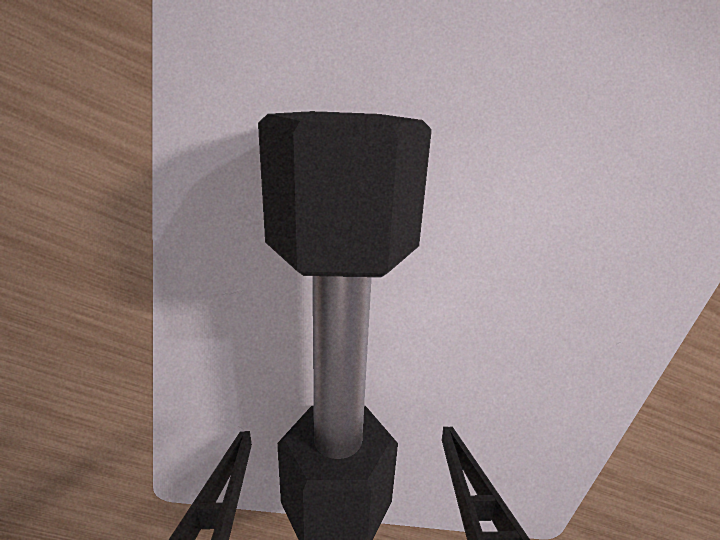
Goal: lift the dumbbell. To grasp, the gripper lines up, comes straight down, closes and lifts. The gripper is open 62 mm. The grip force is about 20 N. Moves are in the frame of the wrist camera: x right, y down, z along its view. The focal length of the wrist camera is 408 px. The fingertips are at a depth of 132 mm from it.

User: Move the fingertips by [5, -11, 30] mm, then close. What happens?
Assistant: The fingers miss it, and close on air.
